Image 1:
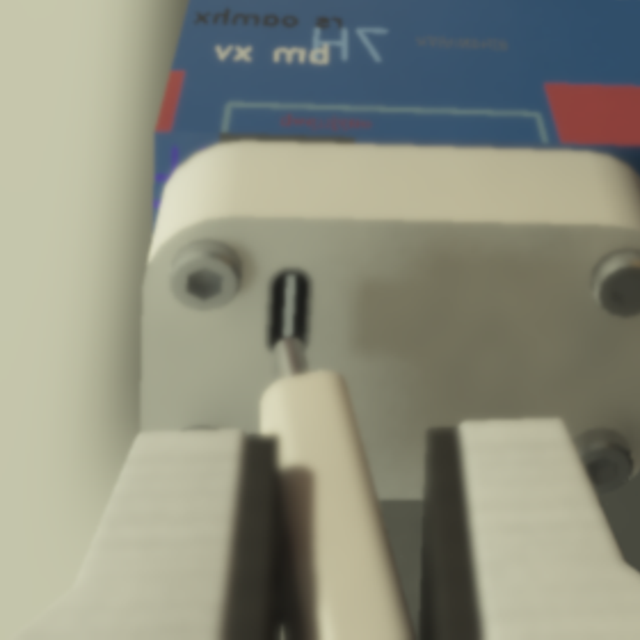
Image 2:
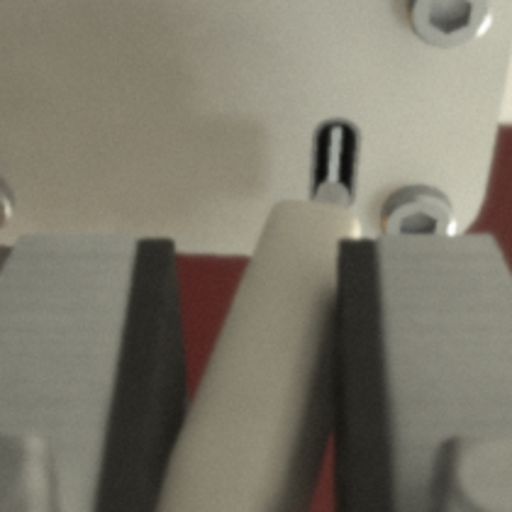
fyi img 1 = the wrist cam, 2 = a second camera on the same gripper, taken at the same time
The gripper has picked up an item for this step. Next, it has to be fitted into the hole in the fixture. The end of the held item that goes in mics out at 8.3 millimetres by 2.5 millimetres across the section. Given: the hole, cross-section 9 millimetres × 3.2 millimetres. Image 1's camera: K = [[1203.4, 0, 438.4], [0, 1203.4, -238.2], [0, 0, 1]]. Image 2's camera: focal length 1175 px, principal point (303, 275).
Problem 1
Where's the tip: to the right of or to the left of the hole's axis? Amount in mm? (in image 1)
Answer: 0 mm
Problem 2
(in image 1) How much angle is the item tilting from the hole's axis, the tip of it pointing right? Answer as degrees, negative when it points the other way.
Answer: -12.3
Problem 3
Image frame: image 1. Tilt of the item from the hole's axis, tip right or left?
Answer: Left
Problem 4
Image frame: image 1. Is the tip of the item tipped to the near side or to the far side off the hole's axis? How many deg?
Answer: 1.2° to the near side
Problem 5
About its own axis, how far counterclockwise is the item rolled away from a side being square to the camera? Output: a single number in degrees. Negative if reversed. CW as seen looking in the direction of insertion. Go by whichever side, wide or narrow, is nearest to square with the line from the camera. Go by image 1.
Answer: -9.3
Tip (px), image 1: (287, 375)
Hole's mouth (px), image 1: (289, 313)
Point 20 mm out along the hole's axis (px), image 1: (276, 510)
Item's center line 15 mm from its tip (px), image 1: (322, 536)
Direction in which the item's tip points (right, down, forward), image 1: [-0.28, -0.31, 0.91]
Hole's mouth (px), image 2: (334, 167)
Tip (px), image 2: (333, 222)
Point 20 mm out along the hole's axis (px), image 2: (340, 336)
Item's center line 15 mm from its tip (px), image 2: (290, 351)
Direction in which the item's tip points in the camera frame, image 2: [0.21, -0.62, 0.75]
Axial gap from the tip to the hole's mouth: 7 mm
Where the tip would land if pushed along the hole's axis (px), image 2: (331, 167)
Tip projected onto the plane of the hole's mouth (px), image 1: (291, 312)
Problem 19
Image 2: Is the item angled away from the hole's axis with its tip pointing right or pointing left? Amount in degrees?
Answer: 12.2° right
